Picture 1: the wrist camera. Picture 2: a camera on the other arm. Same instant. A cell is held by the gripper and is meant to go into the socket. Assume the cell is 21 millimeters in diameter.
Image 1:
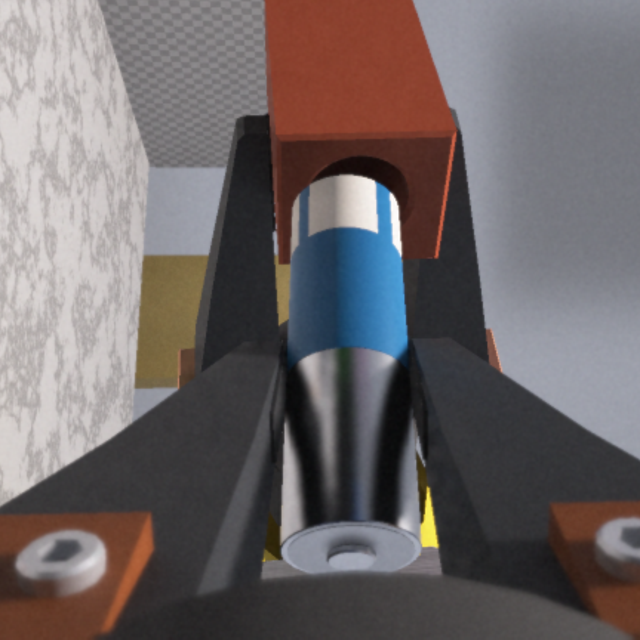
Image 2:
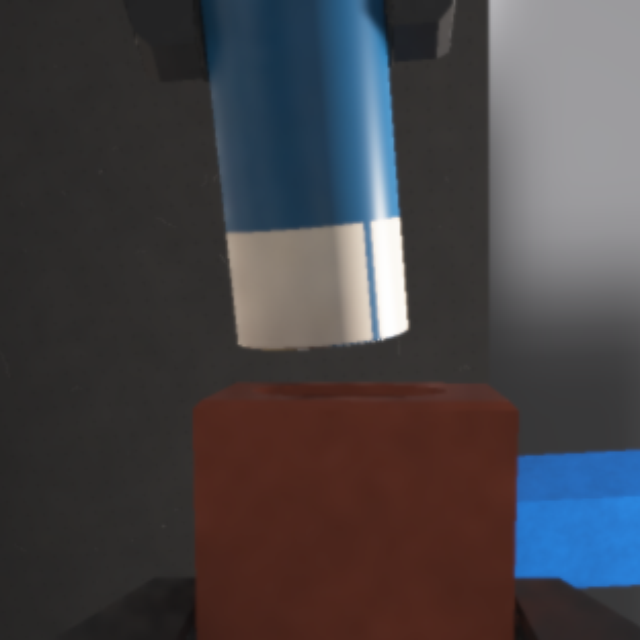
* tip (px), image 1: [345, 212]
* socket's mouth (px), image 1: [358, 202]
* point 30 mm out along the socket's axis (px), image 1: [377, 305]
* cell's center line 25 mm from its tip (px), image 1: [347, 312]
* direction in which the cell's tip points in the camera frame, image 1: [-0.02, -0.77, 0.63]
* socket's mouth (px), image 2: [350, 390]
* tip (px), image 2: [323, 337]
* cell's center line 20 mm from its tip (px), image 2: [307, 171]
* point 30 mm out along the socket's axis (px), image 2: [350, 137]
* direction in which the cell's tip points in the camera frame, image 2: [0.08, 0.96, 0.26]
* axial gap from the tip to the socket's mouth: 6.4 mm
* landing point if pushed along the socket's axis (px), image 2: [323, 388]
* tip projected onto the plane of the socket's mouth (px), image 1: [342, 192]
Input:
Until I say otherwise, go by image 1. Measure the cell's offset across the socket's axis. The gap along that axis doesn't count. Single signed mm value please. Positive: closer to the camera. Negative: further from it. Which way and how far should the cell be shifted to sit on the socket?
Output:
-3.2
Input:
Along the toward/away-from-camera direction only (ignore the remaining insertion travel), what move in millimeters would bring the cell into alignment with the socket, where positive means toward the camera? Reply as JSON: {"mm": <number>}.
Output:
{"mm": -3.2}
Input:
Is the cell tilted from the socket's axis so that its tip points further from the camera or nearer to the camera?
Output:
nearer
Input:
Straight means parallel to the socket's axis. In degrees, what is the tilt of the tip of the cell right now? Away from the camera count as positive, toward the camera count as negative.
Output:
-6°
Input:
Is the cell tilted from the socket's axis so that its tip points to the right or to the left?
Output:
right
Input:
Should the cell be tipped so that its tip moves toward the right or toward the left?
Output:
Its tip should move toward the left.
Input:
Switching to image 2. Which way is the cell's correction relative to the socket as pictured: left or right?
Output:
Right
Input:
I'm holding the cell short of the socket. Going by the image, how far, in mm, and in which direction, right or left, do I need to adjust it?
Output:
3.4 mm, right
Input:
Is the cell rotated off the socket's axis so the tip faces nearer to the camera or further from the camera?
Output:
further
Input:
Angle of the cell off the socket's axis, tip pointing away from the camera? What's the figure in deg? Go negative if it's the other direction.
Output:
6
